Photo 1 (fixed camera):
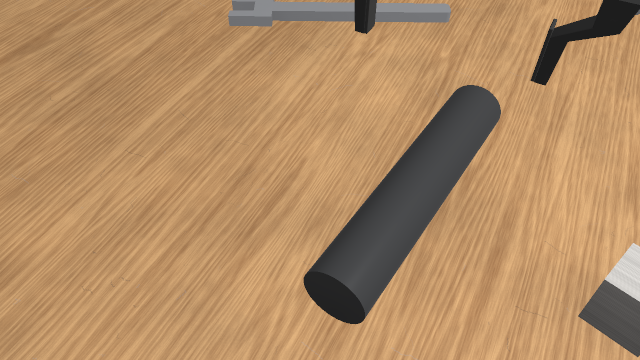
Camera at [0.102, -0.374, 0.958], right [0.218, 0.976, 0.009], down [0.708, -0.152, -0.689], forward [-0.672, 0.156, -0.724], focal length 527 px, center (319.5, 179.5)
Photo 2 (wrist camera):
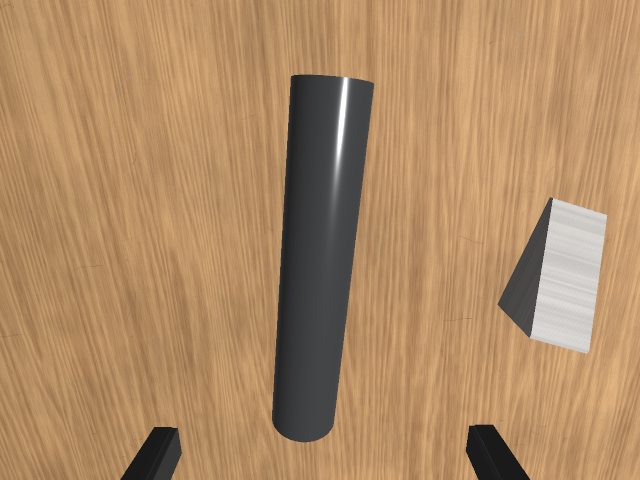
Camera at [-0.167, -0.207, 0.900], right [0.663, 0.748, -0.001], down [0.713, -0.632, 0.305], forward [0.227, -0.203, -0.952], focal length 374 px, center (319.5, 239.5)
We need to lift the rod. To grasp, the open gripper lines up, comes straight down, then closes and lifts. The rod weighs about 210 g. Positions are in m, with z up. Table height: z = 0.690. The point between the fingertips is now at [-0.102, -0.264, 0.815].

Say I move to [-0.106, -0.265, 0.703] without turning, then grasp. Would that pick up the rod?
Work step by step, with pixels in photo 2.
Open fingertips: [242, 276] and [386, 274]
Their height above the table: 0.013 m
Way in: clear.
The fingers overlap it by 0.026 m from their tips.
Width at the pads: 0.039 m
Once gripped, the pads press on it about 5° from head-on.
Weight: about 210 g
Center of mass: [315, 273], 0.005 m horizontally from the middle of where it's gripped
The pads can hold that.
Answer: Yes.

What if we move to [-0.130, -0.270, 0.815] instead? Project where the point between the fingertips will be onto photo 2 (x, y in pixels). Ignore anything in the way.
[236, 389]
